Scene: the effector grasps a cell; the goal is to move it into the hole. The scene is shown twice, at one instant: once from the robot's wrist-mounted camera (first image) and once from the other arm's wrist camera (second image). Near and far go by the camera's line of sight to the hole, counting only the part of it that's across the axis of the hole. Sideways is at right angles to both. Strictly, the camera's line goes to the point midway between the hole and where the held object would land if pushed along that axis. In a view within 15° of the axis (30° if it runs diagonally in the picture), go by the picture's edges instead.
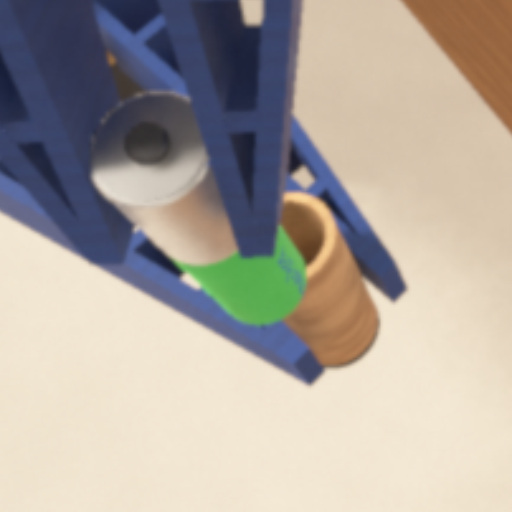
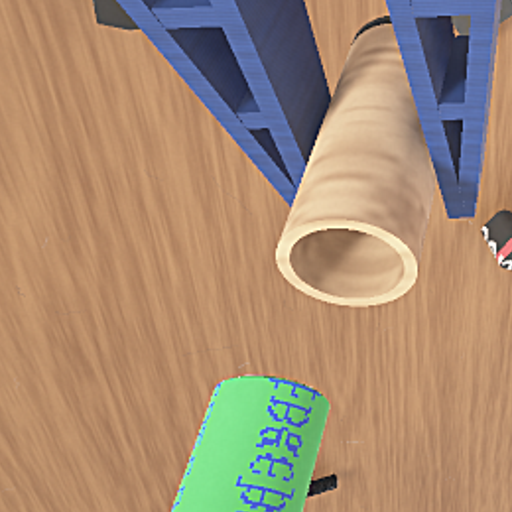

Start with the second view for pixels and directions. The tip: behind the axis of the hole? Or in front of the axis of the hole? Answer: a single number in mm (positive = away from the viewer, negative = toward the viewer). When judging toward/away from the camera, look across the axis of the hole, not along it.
+9.5
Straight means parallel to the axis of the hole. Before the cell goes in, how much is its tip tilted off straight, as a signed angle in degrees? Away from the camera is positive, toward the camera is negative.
-9°
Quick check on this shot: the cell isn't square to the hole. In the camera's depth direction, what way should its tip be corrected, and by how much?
Away from the camera, 9°
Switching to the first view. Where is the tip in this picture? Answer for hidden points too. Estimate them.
(263,281)
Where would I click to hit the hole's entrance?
(284,238)
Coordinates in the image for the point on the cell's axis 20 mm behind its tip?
(221,232)
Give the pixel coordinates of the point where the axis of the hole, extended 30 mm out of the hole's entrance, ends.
(214,120)
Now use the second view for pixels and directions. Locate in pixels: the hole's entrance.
(347,264)
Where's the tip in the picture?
(274,395)
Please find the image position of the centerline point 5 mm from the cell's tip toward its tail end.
(257,450)
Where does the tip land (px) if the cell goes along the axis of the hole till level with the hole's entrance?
(300,312)
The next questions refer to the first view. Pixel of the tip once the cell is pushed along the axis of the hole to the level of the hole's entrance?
(283,310)
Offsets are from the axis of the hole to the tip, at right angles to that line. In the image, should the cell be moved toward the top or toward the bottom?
Top
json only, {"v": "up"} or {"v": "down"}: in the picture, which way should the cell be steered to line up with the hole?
{"v": "up"}
